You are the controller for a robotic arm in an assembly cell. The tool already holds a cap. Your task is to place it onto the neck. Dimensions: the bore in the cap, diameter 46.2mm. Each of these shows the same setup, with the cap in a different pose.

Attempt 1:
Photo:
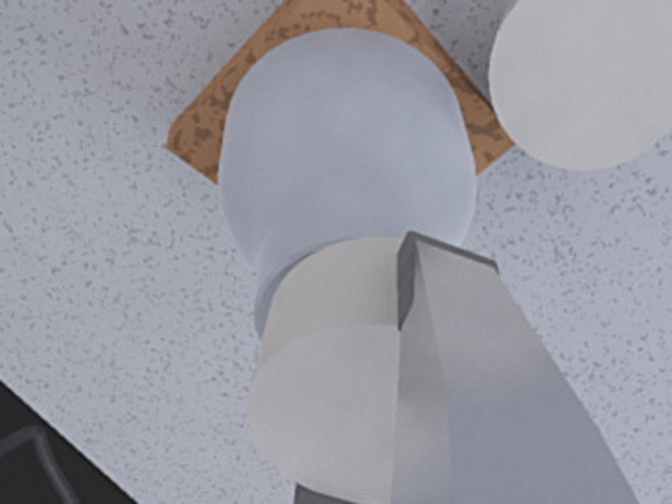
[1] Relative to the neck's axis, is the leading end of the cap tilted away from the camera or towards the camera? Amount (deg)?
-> away, 4 deg
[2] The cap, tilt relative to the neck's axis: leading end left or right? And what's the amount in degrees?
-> right, 7 deg
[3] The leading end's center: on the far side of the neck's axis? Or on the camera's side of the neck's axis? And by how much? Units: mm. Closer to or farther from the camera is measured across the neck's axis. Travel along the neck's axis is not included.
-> camera's side, 4.5 mm

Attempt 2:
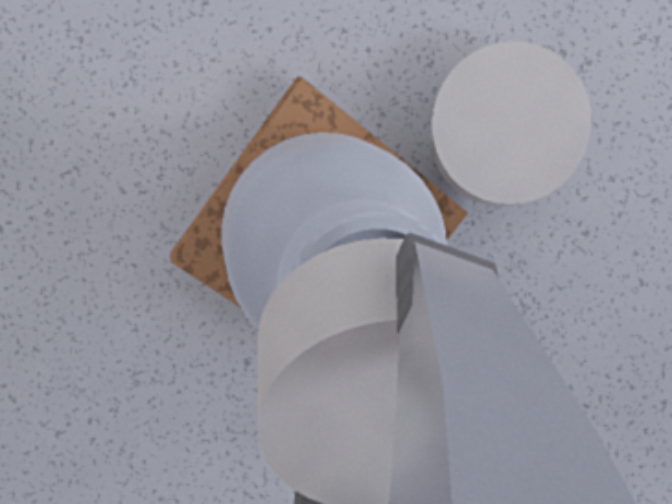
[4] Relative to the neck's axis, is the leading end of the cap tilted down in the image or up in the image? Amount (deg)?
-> up, 19 deg
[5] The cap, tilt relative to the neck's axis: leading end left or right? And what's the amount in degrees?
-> right, 6 deg
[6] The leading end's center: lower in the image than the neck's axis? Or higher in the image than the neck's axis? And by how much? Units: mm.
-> higher, 2.4 mm

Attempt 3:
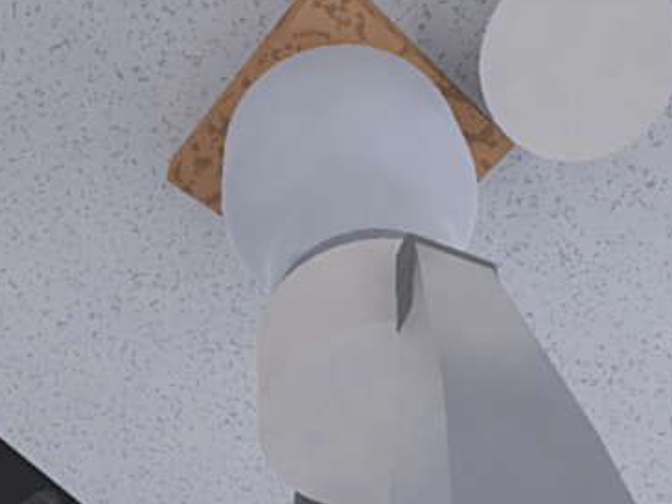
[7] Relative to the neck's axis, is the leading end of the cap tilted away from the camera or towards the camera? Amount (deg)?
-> 0 deg
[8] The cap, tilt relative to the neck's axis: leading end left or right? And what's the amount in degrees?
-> 0 deg
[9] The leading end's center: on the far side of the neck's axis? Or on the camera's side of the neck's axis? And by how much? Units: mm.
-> 0.0 mm

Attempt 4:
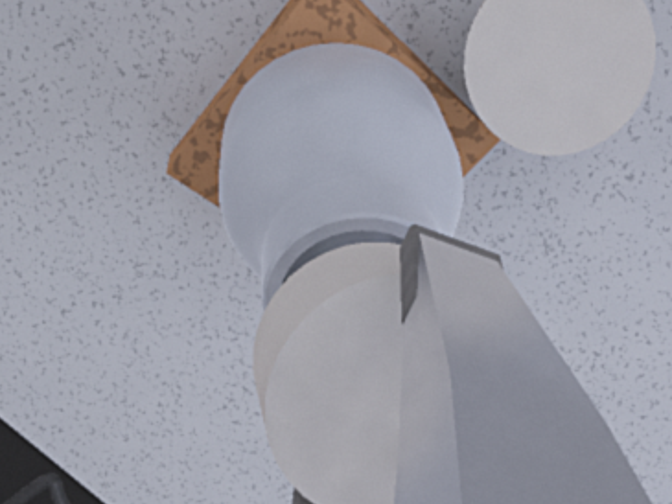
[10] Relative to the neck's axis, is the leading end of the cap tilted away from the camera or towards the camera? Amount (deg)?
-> away, 19 deg
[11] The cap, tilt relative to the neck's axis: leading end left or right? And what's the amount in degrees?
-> left, 9 deg
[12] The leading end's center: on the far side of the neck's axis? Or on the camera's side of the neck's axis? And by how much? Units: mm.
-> far side, 0.4 mm

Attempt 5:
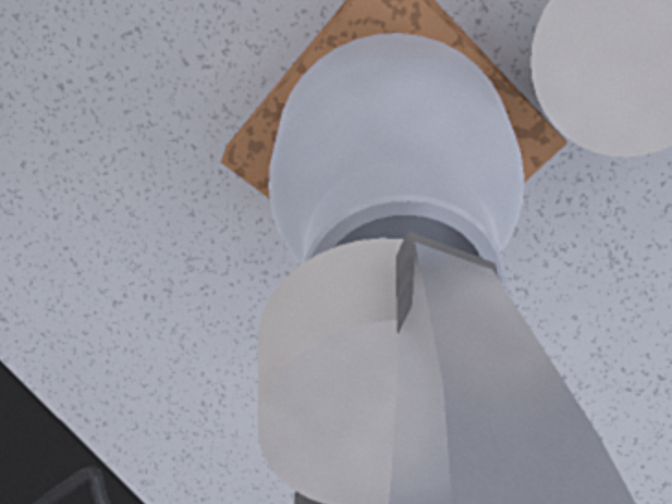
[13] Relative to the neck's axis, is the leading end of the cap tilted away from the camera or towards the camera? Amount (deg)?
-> towards, 3 deg
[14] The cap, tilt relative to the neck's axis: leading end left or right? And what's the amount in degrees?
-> left, 6 deg
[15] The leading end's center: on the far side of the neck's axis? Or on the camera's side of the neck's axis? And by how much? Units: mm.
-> far side, 4.2 mm

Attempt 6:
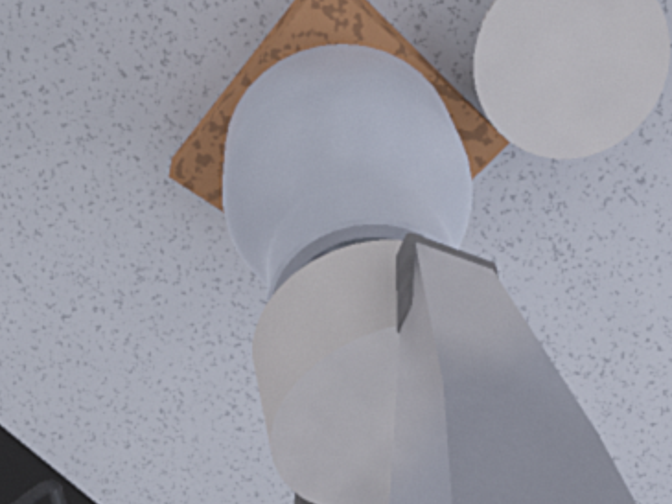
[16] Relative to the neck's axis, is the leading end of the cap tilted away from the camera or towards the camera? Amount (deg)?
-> towards, 2 deg
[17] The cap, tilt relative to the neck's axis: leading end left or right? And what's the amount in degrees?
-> left, 7 deg
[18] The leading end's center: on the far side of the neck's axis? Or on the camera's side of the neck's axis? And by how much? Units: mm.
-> camera's side, 2.6 mm

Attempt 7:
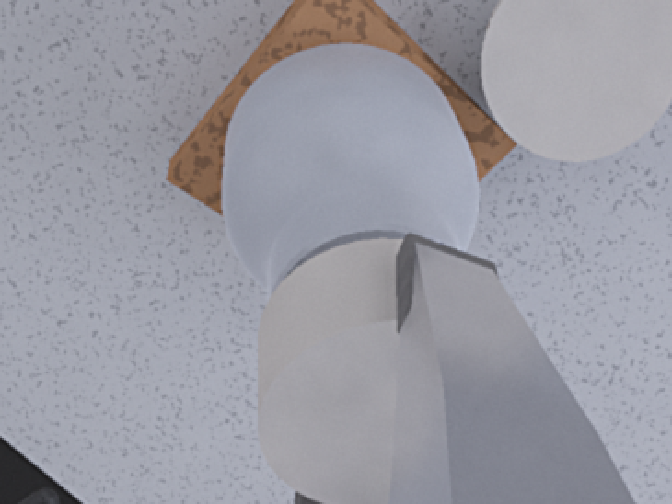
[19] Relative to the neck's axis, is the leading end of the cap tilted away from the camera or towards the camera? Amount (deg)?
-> 0 deg
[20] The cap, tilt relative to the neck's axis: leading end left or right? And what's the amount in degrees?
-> 0 deg
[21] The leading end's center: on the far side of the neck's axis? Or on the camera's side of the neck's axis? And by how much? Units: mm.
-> 0.0 mm

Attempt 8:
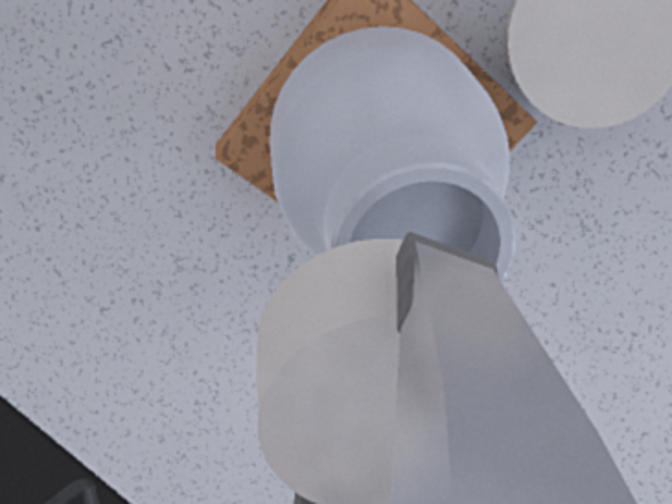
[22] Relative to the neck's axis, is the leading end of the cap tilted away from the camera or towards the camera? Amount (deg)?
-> towards, 1 deg
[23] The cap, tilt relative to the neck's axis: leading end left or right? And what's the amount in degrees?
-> right, 1 deg
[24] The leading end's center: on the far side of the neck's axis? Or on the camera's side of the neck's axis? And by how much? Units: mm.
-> far side, 0.5 mm
